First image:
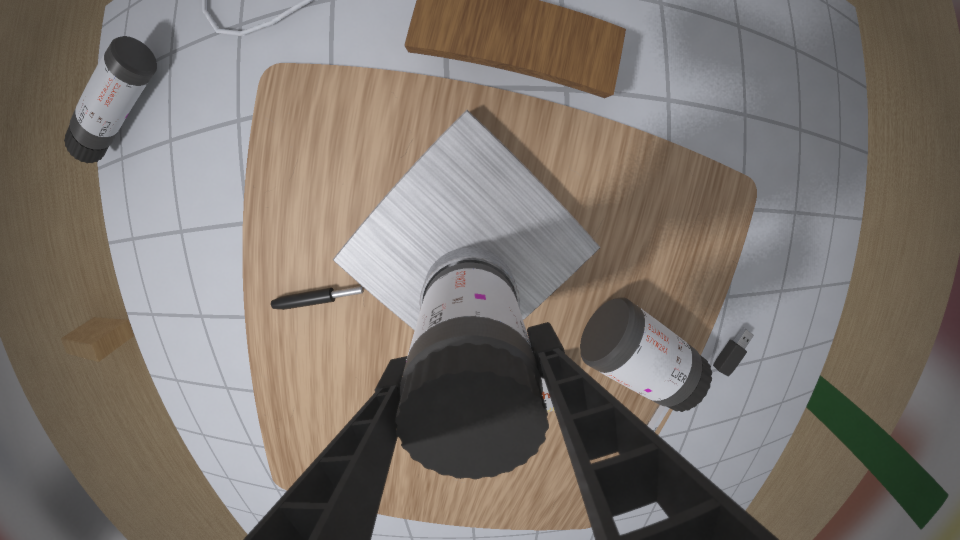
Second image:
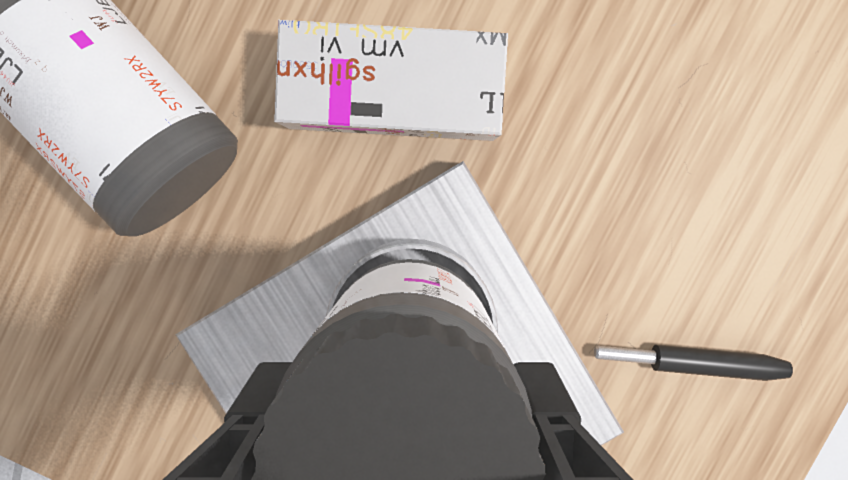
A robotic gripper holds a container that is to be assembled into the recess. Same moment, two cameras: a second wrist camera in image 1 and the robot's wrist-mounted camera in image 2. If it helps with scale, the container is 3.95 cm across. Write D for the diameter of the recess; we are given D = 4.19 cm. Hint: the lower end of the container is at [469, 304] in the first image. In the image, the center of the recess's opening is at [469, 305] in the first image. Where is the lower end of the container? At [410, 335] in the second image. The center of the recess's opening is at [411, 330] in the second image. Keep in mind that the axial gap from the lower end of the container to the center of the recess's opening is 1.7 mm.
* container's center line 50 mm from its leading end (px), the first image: [470, 370]
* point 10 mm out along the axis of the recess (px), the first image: [470, 315]
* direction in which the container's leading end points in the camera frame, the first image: [-0.03, -0.31, 0.95]
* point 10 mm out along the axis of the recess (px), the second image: [410, 339]
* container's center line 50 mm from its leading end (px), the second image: [404, 403]
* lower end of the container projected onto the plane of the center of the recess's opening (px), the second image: [410, 334]
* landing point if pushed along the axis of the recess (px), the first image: [469, 303]

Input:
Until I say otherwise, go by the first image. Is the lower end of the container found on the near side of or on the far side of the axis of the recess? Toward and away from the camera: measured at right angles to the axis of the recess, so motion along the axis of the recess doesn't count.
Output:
near side
